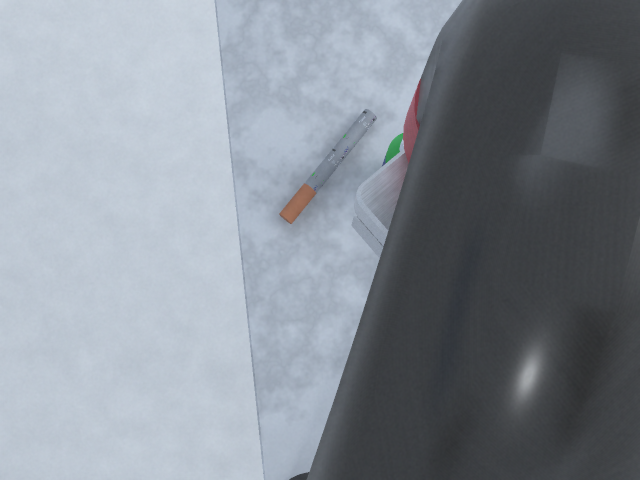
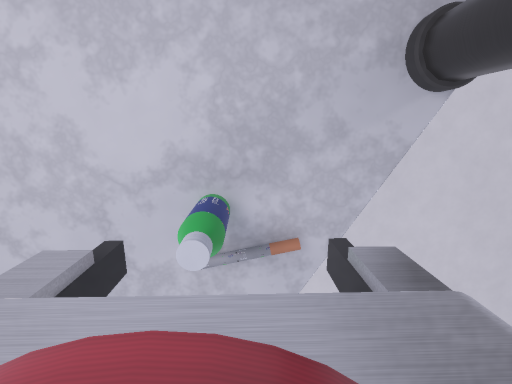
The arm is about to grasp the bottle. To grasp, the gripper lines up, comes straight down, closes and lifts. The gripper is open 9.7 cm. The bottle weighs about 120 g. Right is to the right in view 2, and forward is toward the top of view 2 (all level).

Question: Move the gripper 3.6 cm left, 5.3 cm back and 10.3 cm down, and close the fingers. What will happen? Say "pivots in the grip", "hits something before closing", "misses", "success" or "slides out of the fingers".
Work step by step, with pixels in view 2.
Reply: Open fingertips: (145, 256) and (251, 255)
Their height above the table: 10.7 cm
Way in: clear.
The fingers overlap it by 2.1 cm from their tips.
Width at the pads: 2.7 cm
Once gripped, the pads press on it about 10° from head-on.
Weight: about 120 g
Center of mass: (206, 225), 0.9 cm horizontally from the middle of where it's gripped
The pads can hold that.
Answer: success

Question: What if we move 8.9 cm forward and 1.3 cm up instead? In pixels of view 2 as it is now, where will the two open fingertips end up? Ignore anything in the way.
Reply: (81, 42) and (352, 45)

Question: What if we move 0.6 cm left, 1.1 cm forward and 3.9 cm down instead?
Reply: (144, 209) and (299, 208)

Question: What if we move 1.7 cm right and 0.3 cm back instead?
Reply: (162, 259) and (360, 257)

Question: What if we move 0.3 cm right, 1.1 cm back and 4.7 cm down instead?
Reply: (165, 237) and (308, 235)

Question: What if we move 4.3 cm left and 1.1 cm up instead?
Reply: (13, 269) and (238, 265)

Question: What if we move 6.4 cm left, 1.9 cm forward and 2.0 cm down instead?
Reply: (17, 206) and (200, 204)

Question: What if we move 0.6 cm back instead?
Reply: (128, 266) and (325, 263)

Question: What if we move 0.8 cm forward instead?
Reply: (124, 240) and (327, 238)
